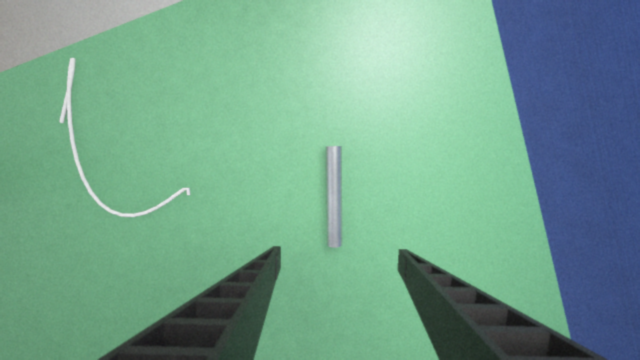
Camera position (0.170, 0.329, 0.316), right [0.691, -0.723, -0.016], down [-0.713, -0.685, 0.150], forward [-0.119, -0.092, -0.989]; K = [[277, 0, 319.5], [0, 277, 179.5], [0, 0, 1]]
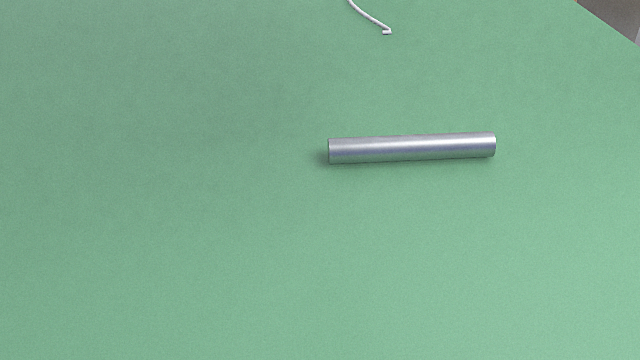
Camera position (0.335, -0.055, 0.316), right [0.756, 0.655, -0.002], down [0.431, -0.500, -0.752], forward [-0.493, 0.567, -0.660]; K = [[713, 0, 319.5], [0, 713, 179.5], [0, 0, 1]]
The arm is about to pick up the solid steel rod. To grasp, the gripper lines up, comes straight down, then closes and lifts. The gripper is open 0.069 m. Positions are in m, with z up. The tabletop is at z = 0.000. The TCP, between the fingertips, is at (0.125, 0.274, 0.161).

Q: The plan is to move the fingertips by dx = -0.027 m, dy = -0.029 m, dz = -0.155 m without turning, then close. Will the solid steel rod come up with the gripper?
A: Yes.

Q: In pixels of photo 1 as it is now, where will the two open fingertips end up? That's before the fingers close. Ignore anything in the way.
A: (304, 232) and (363, 233)

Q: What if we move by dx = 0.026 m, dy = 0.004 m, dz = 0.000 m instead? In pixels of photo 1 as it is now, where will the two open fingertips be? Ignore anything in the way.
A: (307, 222) and (426, 224)

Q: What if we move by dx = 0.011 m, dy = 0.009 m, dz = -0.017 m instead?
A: (285, 225) and (392, 227)
